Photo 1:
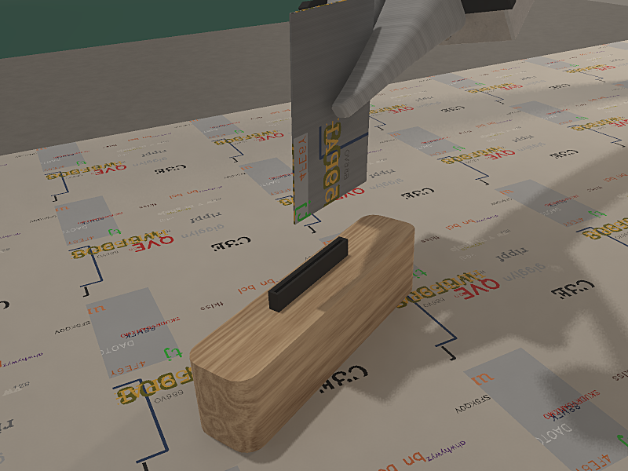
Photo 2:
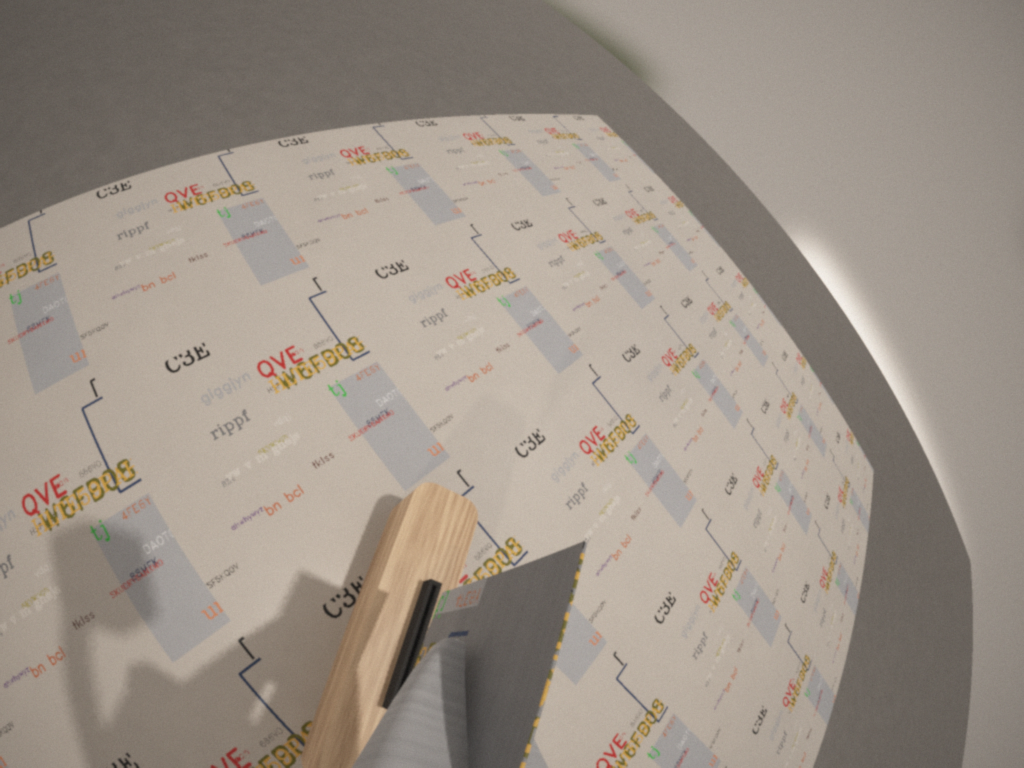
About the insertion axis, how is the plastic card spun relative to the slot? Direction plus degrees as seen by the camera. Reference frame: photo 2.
CW 3°
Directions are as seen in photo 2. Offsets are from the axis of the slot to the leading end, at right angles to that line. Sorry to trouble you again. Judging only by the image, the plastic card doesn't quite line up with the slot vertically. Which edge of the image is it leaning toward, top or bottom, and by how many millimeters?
Bottom, 6 mm
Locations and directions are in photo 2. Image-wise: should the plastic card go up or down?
Up
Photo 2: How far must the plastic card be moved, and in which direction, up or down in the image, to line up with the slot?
6 mm up
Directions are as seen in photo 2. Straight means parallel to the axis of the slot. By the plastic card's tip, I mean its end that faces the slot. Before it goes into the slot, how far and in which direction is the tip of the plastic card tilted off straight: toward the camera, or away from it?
3° away from the camera
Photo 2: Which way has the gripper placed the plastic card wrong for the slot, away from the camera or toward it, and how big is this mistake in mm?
Toward the camera, 10 mm.
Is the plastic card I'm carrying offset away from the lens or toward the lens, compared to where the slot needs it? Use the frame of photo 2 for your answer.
It's offset toward the lens.
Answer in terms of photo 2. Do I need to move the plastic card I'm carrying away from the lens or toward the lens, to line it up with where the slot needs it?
I need to move it away from the lens.
